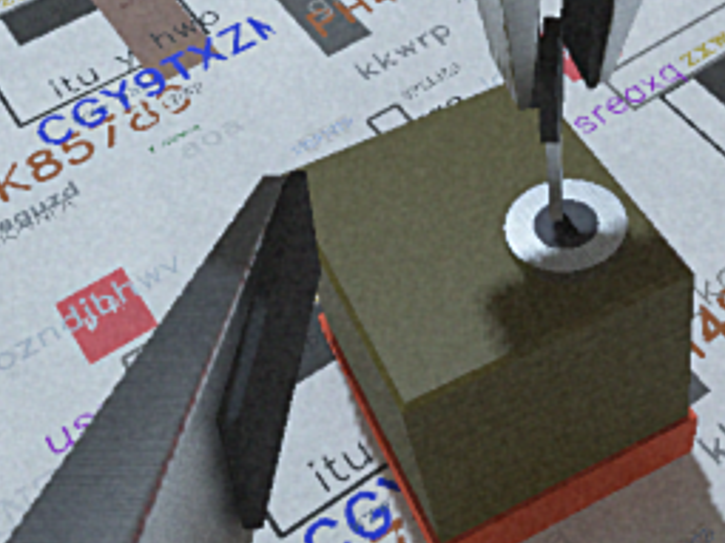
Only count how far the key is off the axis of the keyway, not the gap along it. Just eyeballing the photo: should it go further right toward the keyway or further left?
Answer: It should go further right.
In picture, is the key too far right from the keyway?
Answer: No
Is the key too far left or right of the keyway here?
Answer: left
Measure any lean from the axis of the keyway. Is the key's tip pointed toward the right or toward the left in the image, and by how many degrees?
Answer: Toward the left, 2°
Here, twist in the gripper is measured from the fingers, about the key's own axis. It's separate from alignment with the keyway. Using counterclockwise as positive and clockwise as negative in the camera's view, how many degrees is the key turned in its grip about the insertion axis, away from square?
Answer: -26°
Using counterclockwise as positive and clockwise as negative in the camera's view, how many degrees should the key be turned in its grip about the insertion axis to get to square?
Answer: +26°
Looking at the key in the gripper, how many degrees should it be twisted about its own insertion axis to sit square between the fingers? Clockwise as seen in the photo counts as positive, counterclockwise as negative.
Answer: -26°
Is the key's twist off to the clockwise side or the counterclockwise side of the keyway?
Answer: clockwise
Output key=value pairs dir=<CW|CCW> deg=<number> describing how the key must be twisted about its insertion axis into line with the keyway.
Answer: dir=CCW deg=32
